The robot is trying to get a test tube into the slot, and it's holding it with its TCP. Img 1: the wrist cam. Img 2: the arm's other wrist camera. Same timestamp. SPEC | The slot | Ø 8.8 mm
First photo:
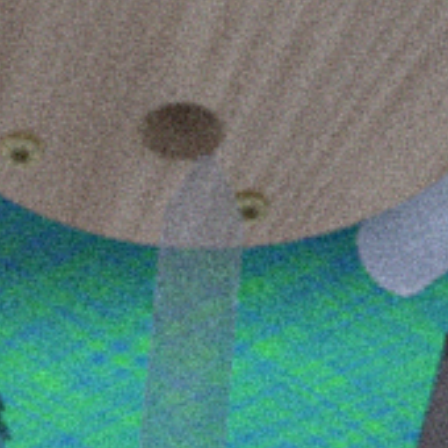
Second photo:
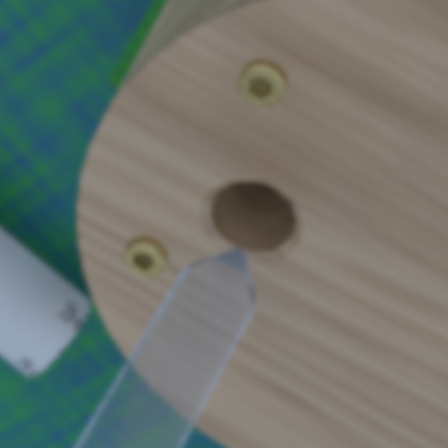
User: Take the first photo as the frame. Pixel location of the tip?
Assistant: (208, 159)

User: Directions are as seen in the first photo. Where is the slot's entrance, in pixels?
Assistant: (182, 139)

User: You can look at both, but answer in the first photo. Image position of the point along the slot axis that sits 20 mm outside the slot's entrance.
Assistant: (179, 296)

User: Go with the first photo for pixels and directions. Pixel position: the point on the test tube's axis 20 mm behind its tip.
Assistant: (193, 327)

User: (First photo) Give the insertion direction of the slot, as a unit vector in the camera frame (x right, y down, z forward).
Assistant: [0.01, -0.89, 0.46]

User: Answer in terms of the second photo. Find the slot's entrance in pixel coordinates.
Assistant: (250, 222)

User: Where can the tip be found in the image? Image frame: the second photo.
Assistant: (237, 256)

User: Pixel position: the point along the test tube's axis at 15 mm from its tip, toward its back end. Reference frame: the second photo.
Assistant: (190, 339)

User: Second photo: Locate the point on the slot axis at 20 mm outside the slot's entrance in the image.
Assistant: (200, 347)

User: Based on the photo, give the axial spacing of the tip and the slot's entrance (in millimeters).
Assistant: 2.4

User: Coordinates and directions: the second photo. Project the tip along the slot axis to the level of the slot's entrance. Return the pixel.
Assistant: (243, 242)

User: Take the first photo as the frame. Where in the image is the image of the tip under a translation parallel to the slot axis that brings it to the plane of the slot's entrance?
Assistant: (208, 141)

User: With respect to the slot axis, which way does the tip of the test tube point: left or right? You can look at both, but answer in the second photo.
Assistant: Right

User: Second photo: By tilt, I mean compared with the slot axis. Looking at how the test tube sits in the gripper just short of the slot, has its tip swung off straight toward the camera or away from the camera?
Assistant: Its tip has swung 3° away from the camera.

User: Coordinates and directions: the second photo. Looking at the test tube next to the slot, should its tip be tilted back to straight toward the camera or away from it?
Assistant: Its tip should be tilted back toward the camera.

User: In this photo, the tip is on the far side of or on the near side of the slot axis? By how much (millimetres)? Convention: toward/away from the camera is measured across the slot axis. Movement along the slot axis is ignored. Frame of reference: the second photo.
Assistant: 2.8 mm to the far side

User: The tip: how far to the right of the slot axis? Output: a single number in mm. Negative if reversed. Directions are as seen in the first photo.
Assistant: 2.8

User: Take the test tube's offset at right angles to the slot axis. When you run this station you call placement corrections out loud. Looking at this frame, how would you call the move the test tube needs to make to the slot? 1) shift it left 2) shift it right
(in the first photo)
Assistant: 1
